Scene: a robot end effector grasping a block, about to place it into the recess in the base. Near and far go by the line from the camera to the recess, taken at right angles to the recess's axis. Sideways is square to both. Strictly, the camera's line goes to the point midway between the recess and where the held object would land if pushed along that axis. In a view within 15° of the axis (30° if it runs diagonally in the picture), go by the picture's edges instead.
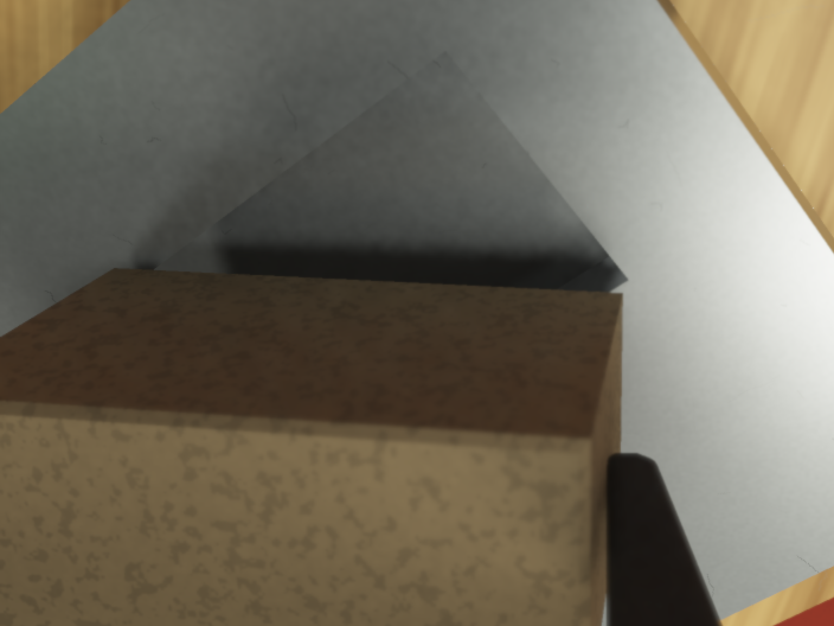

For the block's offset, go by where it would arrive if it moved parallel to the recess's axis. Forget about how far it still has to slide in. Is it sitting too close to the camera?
No

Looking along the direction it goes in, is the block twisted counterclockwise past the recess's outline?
No.

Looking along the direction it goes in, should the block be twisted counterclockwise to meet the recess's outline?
Yes.

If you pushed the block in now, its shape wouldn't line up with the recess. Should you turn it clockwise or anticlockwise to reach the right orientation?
Turn it anticlockwise.

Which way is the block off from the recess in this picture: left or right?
right

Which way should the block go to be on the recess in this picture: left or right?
left

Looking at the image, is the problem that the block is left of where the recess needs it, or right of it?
It's right of it.

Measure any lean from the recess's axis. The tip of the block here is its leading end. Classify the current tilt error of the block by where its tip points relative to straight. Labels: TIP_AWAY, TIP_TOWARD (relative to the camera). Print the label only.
TIP_AWAY

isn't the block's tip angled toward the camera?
no

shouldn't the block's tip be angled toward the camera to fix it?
yes

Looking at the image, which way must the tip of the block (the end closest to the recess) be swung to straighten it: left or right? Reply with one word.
left

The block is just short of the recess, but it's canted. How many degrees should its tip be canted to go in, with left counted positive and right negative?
+6°
